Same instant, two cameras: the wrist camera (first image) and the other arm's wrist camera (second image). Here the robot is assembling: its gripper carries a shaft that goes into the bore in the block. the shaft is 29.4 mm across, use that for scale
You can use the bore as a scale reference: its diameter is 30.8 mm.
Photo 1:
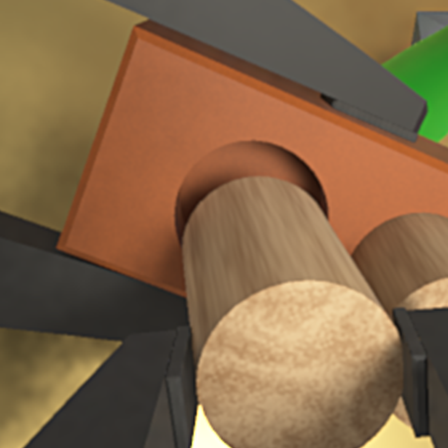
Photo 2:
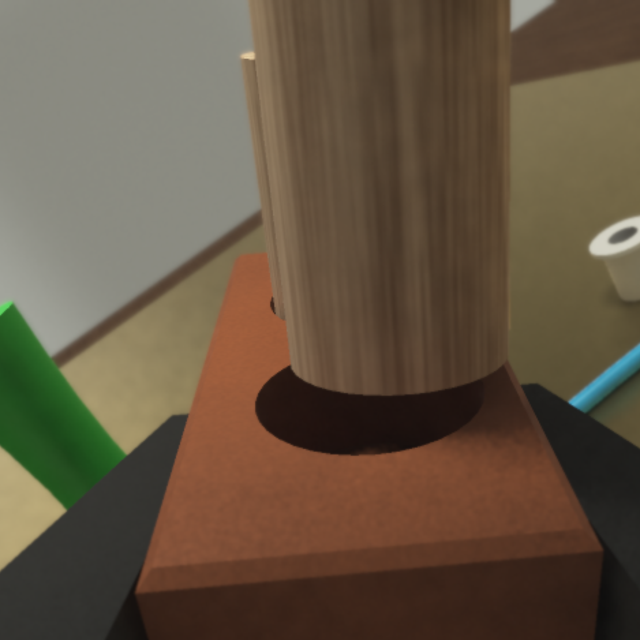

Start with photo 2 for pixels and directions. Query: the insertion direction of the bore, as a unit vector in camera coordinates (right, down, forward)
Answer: [0.07, 0.87, 0.49]
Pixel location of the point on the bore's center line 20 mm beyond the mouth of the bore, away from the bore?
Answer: (358, 248)
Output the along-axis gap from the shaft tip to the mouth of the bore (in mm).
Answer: 4.2
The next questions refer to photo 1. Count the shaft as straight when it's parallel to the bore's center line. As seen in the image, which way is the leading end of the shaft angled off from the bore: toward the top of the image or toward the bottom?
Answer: top
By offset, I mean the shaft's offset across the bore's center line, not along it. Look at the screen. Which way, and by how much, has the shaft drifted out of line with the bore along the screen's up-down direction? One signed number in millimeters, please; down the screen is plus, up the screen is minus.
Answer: +5.3 mm
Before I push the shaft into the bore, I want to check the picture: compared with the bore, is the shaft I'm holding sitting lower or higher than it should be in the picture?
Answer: lower
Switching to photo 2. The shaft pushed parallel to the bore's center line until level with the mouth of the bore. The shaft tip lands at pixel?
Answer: (400, 379)
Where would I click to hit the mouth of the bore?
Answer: (369, 392)
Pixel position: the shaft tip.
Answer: (398, 352)
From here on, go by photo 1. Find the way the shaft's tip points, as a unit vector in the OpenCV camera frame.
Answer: [-0.15, -0.41, 0.90]
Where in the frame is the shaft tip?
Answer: (257, 250)
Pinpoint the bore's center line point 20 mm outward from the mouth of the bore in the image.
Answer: (253, 246)
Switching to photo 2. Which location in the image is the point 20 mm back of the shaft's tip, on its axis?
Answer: (390, 202)
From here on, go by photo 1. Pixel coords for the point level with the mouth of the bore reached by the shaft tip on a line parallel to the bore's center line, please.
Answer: (257, 244)
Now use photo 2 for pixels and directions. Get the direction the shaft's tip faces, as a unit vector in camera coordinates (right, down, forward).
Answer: [0.07, 0.91, 0.40]
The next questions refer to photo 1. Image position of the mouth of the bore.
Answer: (252, 218)
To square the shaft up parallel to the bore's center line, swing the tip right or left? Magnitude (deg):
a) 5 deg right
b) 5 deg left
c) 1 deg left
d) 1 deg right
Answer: a
